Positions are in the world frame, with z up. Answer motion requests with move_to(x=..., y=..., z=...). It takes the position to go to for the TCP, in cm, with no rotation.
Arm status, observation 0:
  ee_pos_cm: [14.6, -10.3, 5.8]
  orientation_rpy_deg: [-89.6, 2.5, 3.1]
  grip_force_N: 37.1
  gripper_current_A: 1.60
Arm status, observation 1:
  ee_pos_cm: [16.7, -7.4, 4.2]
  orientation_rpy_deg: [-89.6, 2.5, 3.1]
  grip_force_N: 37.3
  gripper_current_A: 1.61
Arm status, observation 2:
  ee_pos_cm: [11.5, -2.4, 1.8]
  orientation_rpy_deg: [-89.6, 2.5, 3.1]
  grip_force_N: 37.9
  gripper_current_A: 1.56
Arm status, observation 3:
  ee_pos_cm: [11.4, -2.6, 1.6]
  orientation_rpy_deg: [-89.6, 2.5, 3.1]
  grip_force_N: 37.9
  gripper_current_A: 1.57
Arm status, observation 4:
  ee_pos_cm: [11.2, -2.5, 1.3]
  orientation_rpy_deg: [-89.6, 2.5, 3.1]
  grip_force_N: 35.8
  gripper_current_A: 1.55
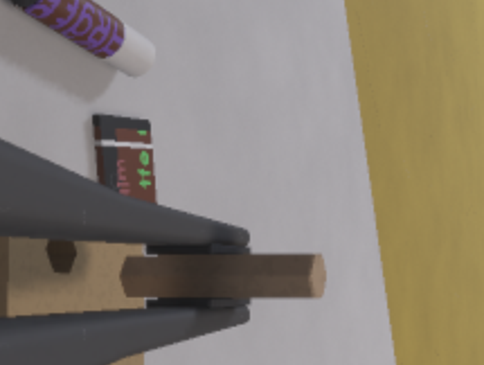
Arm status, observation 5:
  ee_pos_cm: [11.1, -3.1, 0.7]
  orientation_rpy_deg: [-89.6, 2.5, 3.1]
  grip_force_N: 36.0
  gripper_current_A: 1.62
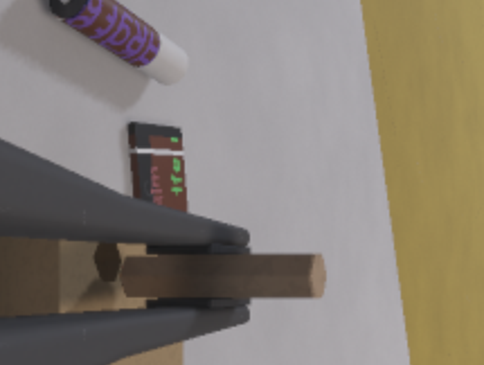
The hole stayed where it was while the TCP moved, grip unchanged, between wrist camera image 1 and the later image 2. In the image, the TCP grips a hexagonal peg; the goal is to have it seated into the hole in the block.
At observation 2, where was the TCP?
[11.5, -2.4, 1.8]
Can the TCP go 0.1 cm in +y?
move_to(x=11.1, y=-3.0, z=0.7)
